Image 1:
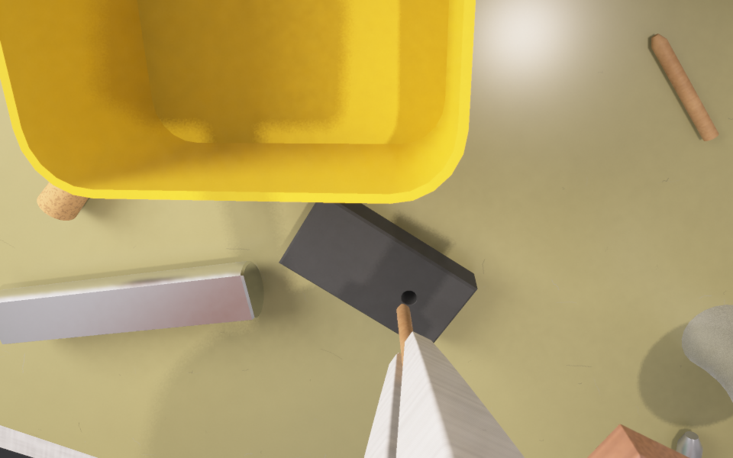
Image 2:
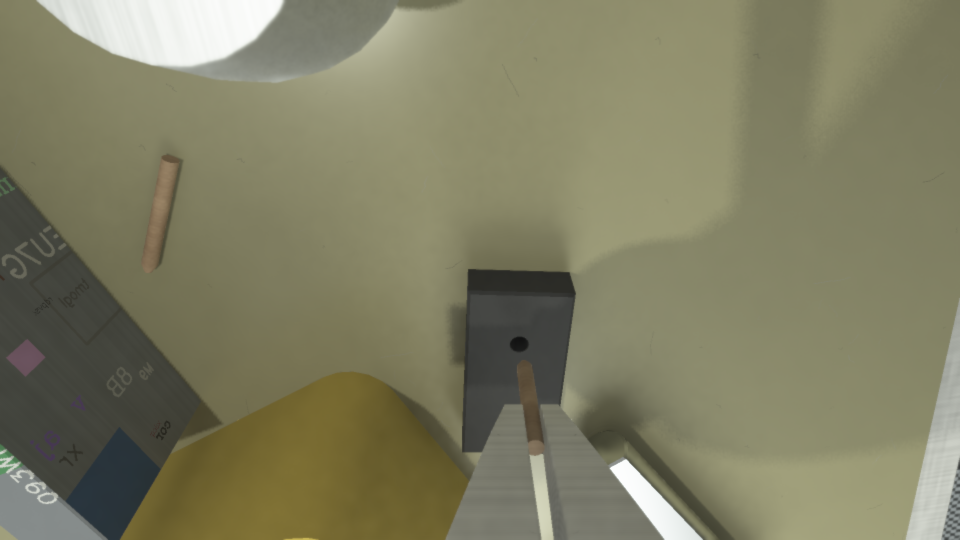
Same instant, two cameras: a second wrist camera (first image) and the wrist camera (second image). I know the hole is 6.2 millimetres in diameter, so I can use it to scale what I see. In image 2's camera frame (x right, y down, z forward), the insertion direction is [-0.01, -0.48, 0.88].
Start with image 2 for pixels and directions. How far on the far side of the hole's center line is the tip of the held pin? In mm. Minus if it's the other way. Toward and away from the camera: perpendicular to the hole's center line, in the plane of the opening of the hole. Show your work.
Image 2: tip at (523,362), hole at (519,344)
Image 1: tip at (402,306), hole at (409,297)
Let g be the gap along the axis, d the offset away from image 2's camera, and s the offset to the right in image 2
s ≈ 0.7 mm
In image 2 it looks 6.1 mm out along the axis: 0.59 g + 0.81 d = 6.1
In image 1 it looks 3.3 mm out along the axis: 0.46 g - 0.32 d + 0.83 s = 3.3
Solving: g = 7.4 mm, d = 2.1 mm
So: 2.1
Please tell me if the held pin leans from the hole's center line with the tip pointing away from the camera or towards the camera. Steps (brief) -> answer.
If it were straight, the held pin would be seen about 38° from end-on
It's seen about 32° from end-on
Its rear end leans 38 - 32 = 6° towards the camera, so its tip points away from the camera
So: Away
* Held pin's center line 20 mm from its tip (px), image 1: (406,336)
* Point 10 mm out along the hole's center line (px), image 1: (408,310)
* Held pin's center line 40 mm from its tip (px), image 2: (534,442)
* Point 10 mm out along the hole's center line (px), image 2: (521,362)
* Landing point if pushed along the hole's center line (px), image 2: (522,349)
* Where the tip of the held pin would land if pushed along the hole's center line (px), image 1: (403,297)
